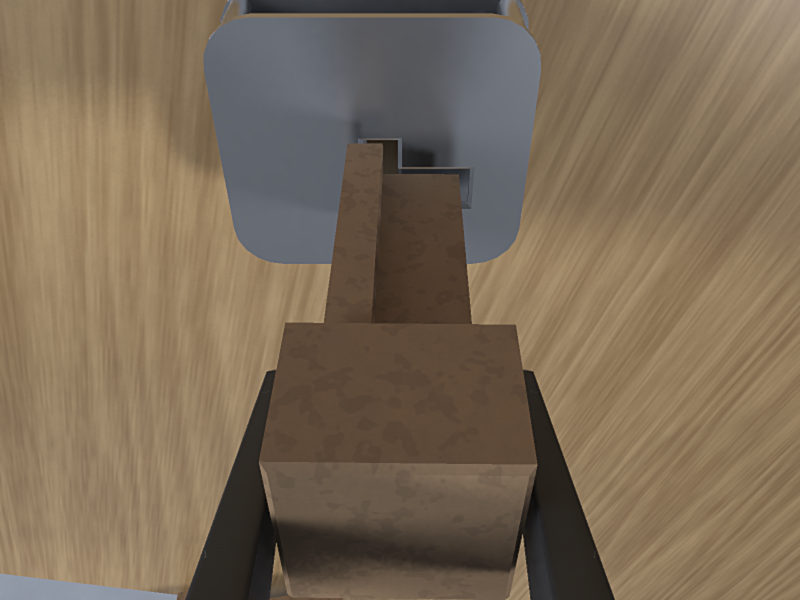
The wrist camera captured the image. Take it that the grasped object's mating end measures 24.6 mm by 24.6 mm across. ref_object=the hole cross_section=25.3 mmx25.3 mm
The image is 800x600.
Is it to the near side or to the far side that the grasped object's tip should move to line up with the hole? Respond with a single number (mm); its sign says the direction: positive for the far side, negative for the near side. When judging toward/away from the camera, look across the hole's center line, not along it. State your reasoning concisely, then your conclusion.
Tip at (403, 191), hole at (416, 188)
Gap along the axis ≈ 7.5 mm
Pushed straight in, it lands at (403, 173)
Its miss has a component of 15.0 px to the near side
Scale that way ≈ 3.57 px/mm
Offset = 15.0 / 3.57 = 4.2 mm
Final answer: 4.2

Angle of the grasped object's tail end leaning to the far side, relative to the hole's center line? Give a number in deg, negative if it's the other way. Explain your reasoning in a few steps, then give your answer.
Tip at (403, 191)
50 mm back along its center line: (401, 348)
If it were straight, that would be at (404, 350)
The difference has a component of 1.9 px to the near side
At about 3.91 px/mm, that's 1.9 / 3.91 = 0.5 mm
Its tail end leans asin(0.5 / 50) = 1° that way, so its tip points to the far side
Final answer: -1
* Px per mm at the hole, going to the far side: 3.5
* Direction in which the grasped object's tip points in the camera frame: [0.01, -0.67, 0.75]
